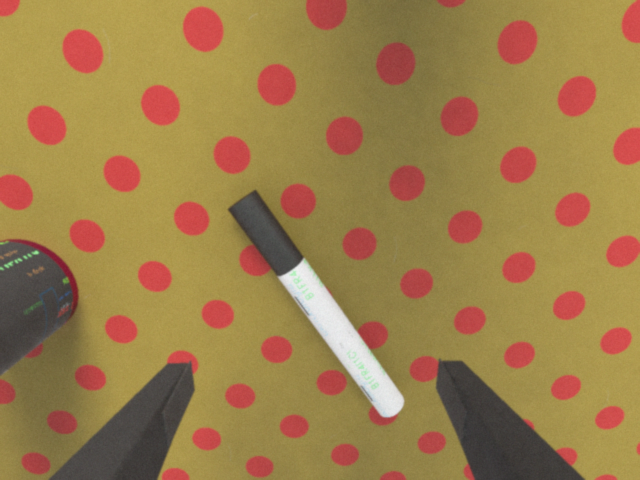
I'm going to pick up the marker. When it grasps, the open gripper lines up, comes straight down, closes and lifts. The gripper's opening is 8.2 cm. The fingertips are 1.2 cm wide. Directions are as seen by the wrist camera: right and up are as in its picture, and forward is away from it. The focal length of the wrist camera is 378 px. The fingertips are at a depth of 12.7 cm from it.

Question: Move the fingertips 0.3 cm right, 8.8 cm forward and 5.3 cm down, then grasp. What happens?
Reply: A finger catches its edge, and pushes it aside.
